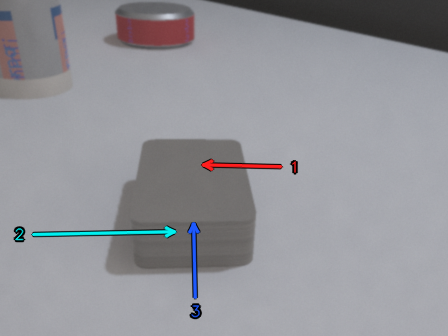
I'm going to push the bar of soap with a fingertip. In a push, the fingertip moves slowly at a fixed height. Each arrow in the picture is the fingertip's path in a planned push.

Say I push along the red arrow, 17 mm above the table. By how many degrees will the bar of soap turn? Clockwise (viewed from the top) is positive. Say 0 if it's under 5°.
-27
